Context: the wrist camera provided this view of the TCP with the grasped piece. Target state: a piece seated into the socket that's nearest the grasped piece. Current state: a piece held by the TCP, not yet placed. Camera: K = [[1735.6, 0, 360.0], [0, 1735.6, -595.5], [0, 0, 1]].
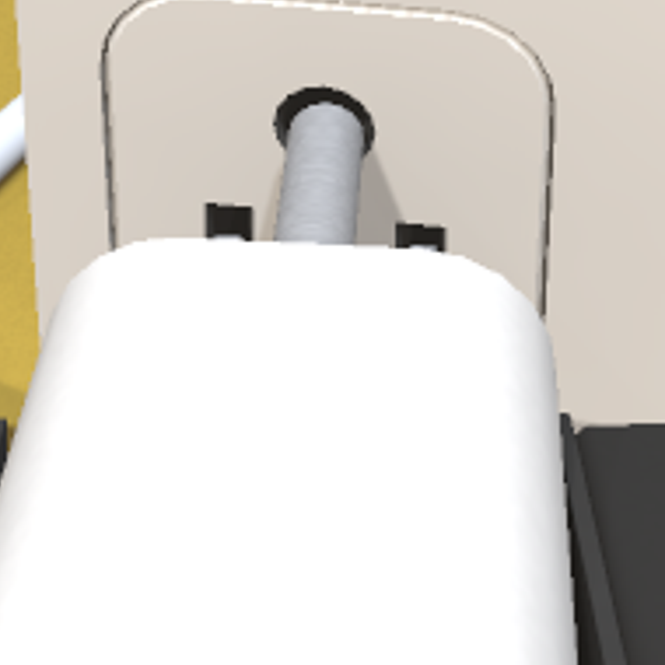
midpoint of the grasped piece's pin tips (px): (325, 210)
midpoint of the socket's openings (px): (324, 201)
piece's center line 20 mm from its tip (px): (299, 467)
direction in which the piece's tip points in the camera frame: [0.05, -0.23, 0.97]

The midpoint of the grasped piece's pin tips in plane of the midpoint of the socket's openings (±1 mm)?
yes
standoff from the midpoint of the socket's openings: 0.9 mm
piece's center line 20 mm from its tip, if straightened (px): (271, 492)
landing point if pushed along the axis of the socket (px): (327, 200)

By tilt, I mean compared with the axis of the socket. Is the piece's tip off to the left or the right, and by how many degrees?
The left, 3°

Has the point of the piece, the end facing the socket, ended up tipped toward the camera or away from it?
Away from it

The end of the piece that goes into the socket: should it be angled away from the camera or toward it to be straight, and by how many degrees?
Toward the camera, 6°
